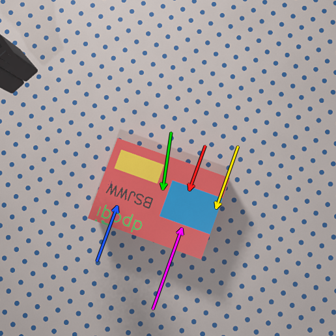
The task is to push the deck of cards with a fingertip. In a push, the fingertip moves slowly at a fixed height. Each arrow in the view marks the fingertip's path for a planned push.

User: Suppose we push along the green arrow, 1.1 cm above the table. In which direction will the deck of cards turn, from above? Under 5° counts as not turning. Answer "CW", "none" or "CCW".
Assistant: none
